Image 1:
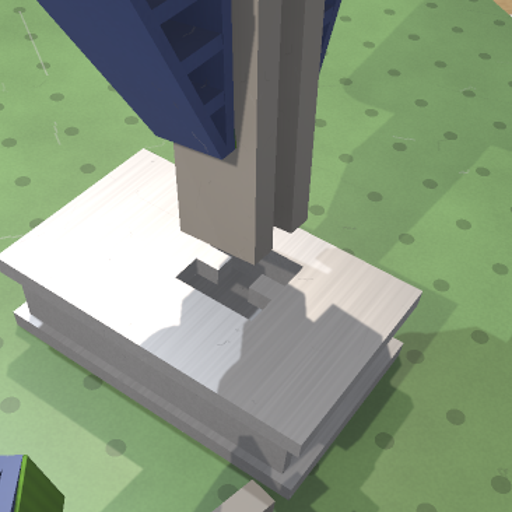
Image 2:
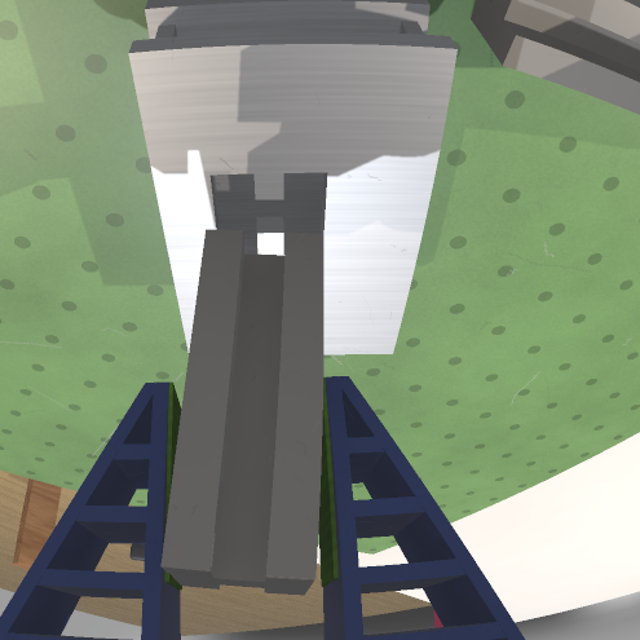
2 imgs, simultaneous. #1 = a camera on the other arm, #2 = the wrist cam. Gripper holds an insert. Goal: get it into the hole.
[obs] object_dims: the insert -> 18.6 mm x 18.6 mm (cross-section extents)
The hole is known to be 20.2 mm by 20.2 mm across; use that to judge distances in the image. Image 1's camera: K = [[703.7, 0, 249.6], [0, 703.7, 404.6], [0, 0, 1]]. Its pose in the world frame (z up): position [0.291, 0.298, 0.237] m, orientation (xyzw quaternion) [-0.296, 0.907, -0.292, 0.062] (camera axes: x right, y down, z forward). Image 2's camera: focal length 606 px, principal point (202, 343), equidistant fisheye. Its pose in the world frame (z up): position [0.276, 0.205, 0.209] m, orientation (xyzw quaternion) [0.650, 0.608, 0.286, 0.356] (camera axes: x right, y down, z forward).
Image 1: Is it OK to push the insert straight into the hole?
Not yet. Swing the insert's back end 3° right and 6° to the near side, pivoting on its leading end. Shift the insert 1.1 mm to the near side. Then guide it straight in.
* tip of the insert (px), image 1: (244, 225)
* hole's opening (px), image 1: (240, 272)
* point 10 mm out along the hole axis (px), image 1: (242, 237)
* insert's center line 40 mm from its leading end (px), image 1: (244, 17)
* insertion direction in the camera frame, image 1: [-0.06, 0.57, 0.82]
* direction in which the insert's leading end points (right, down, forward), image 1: [-0.01, 0.65, 0.76]
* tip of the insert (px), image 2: (264, 266)
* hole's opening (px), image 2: (270, 216)
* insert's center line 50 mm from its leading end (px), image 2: (241, 568)
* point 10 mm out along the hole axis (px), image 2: (270, 255)
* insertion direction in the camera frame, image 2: [0.06, -0.81, 0.58]
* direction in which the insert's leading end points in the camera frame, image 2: [0.11, -0.87, 0.49]
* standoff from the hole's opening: 12.2 mm
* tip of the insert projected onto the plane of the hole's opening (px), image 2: (264, 218)
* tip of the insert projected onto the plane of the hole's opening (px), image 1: (241, 268)
